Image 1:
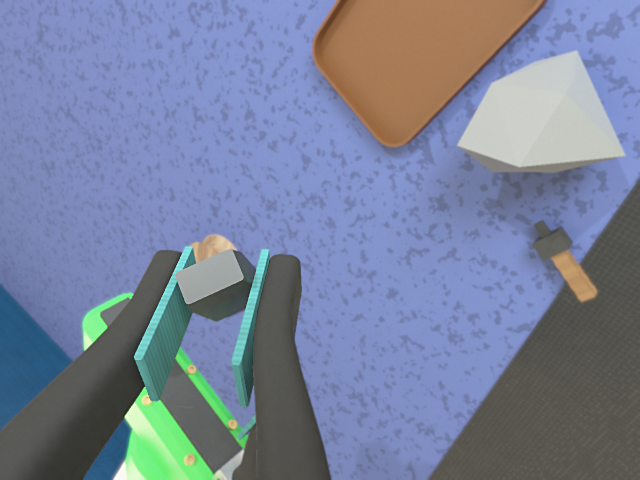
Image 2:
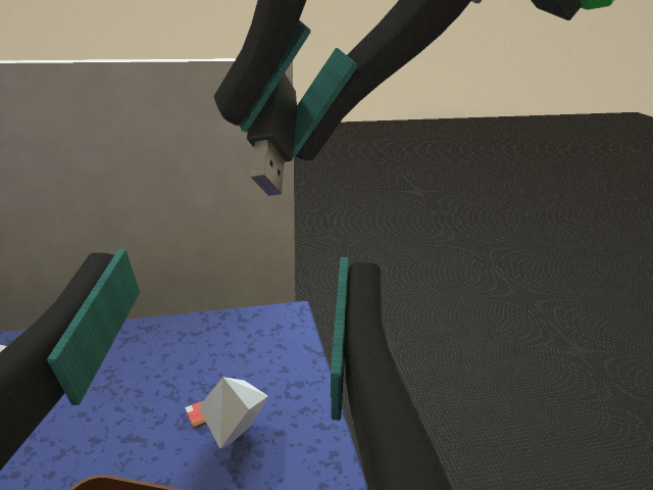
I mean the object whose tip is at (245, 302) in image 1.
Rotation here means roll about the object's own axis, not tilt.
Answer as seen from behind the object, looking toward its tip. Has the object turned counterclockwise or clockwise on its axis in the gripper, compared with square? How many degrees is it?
28° counterclockwise

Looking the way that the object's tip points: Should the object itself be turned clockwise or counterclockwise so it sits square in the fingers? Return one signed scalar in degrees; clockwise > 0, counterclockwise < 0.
28
